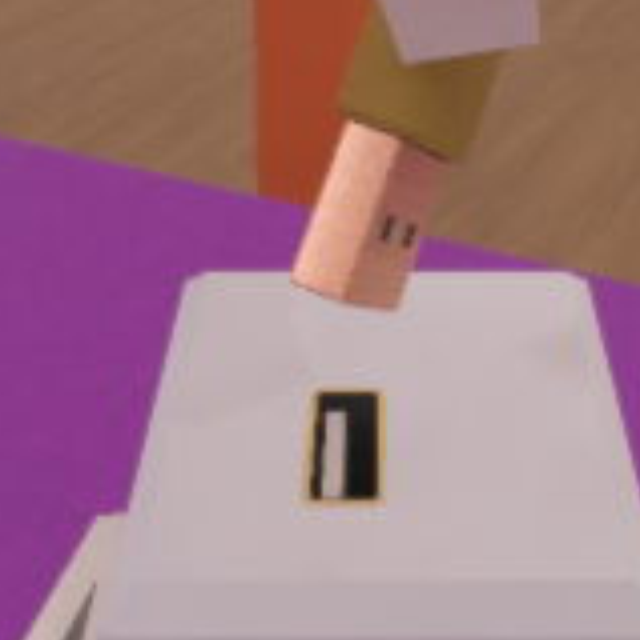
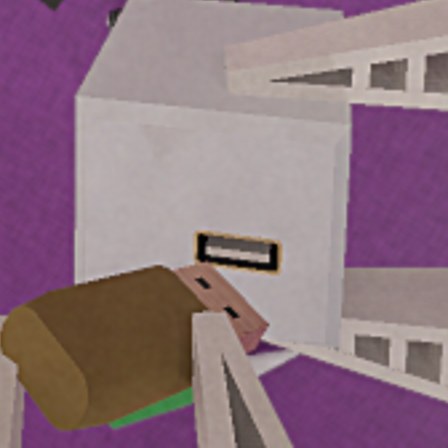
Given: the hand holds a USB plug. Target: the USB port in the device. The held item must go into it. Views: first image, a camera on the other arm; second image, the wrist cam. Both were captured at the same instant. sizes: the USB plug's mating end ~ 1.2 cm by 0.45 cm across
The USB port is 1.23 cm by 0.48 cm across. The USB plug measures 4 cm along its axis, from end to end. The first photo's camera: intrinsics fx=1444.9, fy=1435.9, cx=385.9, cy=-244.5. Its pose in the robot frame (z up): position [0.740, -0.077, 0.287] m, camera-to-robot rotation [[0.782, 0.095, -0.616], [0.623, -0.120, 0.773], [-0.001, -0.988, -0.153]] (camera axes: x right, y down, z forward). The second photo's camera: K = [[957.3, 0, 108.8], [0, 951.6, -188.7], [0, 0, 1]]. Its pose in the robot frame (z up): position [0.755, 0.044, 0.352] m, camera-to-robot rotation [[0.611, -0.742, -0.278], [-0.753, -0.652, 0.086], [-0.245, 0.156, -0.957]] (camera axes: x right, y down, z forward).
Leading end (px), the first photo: (344, 298)
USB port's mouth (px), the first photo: (345, 443)
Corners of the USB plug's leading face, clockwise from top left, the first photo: (286, 281), (345, 292), (397, 314), (342, 305)
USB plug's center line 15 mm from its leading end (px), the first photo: (414, 101)
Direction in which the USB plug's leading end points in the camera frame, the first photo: [-0.35, 0.90, -0.27]
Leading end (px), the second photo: (230, 304)
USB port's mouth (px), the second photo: (237, 252)
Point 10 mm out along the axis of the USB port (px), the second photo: (231, 295)
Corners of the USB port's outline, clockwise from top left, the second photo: (197, 232), (279, 243), (277, 272), (196, 261)
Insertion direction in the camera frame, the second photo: [0.21, -0.16, 0.97]
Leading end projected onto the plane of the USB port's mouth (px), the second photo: (237, 252)
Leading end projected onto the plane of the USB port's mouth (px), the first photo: (345, 443)
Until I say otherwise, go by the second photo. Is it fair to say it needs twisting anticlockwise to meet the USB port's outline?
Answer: Yes
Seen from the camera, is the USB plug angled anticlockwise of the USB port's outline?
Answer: No
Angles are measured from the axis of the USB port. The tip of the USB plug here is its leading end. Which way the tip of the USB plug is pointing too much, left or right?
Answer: It points too much to the right.
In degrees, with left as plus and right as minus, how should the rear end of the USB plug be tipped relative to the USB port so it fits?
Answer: -28°
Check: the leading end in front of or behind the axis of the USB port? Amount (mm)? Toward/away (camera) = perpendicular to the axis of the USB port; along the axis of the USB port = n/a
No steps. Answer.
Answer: 0.0 mm
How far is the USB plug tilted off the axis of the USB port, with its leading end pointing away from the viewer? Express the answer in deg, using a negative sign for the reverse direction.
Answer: 20
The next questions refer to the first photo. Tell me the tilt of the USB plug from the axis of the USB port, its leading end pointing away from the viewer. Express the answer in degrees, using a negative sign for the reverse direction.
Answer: -27
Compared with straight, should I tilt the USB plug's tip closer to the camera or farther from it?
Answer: Farther from the camera.
